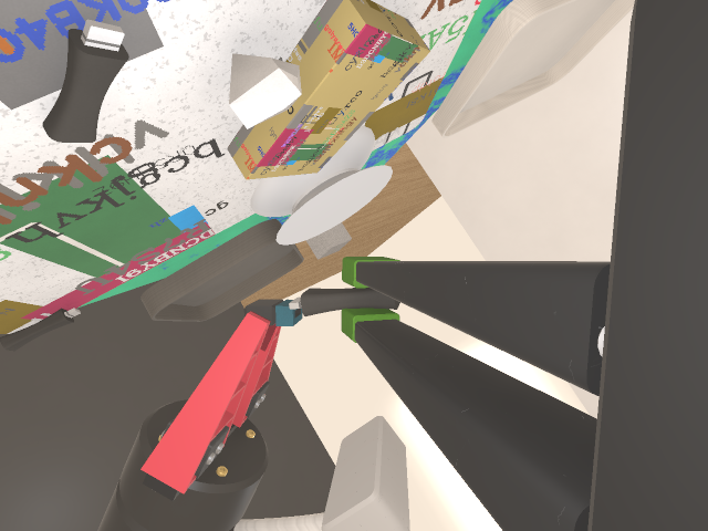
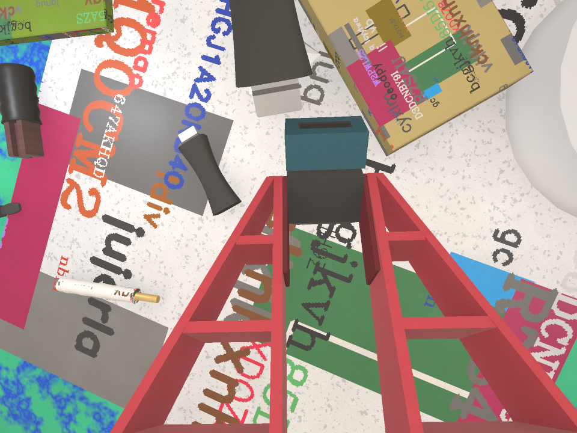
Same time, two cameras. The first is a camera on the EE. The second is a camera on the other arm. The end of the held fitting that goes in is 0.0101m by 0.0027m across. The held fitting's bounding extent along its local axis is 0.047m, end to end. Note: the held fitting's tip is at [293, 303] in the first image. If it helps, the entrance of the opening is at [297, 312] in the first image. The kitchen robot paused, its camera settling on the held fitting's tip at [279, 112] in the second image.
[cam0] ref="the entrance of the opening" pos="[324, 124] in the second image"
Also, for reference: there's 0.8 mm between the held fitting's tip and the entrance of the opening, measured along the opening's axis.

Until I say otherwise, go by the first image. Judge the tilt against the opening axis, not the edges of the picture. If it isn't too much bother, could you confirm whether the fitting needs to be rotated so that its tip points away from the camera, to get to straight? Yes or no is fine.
No
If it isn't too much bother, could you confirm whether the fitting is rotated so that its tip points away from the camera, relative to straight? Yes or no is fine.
Yes
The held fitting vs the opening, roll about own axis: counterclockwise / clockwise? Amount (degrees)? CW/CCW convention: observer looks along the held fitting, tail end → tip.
5 degrees counterclockwise
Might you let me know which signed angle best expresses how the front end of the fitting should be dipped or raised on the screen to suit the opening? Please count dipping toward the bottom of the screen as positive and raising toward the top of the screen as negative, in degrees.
-5°
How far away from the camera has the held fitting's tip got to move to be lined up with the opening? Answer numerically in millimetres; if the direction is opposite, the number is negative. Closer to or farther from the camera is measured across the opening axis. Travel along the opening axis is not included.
11
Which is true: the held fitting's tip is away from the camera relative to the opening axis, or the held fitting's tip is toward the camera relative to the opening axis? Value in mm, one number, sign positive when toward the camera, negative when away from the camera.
11
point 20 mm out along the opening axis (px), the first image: [339, 312]
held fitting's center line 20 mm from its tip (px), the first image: [335, 299]
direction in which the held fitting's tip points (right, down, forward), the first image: [-0.96, 0.10, 0.26]
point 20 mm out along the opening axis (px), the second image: [327, 12]
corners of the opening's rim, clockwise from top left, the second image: [299, 123], [348, 121], [350, 126], [300, 128]
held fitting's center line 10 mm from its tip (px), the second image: [271, 64]
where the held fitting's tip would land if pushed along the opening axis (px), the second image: [279, 116]
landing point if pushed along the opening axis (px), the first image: [291, 303]
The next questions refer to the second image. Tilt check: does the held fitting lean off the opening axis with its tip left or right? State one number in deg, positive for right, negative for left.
7
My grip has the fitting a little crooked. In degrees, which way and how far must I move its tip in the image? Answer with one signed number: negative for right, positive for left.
7°
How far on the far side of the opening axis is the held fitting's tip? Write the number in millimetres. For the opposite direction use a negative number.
6
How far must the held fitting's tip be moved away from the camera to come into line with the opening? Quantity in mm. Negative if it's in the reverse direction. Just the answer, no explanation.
-6
